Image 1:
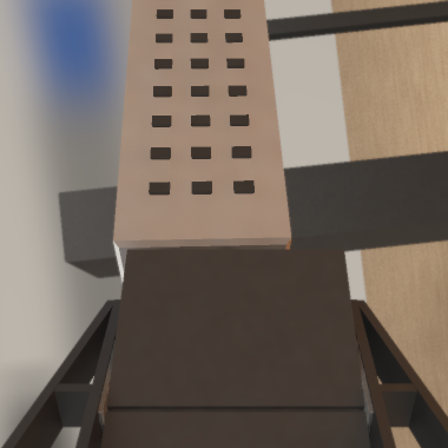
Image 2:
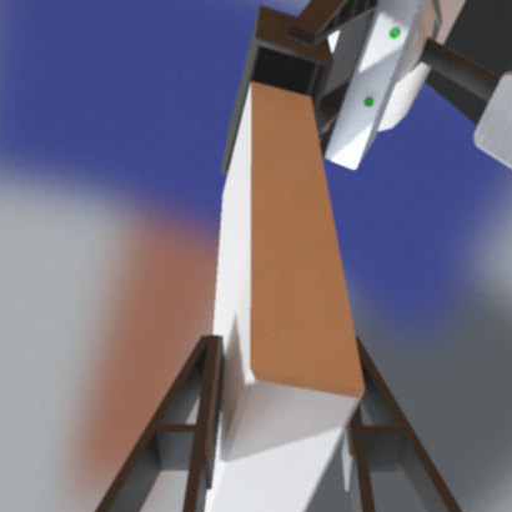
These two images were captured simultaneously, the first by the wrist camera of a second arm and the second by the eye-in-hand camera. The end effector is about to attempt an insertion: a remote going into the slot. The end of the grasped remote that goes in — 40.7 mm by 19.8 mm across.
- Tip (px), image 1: (203, 269)
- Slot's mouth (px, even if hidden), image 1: (235, 285)
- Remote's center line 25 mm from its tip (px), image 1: (202, 193)
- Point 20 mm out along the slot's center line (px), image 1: (235, 223)
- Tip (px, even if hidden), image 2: (265, 146)
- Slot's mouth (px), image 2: (274, 119)
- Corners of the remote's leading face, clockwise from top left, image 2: (253, 84), (306, 98), (275, 201), (227, 190)
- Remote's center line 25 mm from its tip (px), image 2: (266, 180)
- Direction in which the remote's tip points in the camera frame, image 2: [-0.03, -0.64, 0.77]
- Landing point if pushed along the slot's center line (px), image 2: (265, 140)
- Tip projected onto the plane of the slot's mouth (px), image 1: (203, 288)

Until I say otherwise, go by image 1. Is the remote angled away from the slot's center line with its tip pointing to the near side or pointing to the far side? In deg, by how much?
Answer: 3° to the far side

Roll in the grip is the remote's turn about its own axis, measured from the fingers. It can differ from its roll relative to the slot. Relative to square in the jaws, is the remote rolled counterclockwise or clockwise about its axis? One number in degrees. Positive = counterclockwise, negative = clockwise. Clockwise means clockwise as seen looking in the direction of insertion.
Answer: -15

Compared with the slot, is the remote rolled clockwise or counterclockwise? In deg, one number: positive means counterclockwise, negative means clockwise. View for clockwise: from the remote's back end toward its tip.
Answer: 1

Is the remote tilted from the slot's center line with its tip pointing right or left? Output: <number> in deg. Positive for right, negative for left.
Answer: 2

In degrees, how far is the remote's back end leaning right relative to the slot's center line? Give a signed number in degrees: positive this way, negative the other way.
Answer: -2

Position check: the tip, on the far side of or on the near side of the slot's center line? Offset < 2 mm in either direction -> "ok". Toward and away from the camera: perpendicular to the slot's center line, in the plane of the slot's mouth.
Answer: ok

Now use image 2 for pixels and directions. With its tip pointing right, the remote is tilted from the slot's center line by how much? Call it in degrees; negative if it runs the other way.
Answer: -2

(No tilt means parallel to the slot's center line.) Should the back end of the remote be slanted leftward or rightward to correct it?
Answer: It should be slanted leftward.
